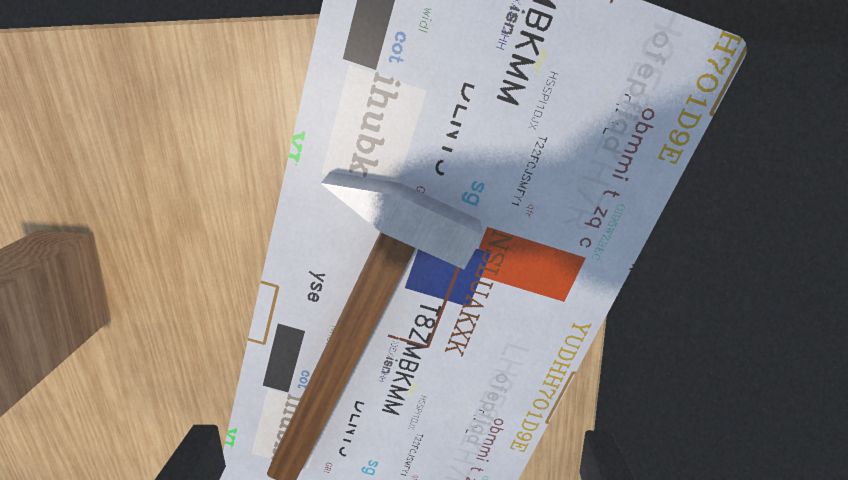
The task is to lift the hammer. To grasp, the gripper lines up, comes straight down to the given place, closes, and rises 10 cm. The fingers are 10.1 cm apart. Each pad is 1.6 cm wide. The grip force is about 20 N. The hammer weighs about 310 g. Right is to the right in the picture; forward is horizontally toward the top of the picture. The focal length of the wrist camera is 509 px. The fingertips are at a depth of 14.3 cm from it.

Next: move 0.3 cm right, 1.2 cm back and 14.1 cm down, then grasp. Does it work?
No.
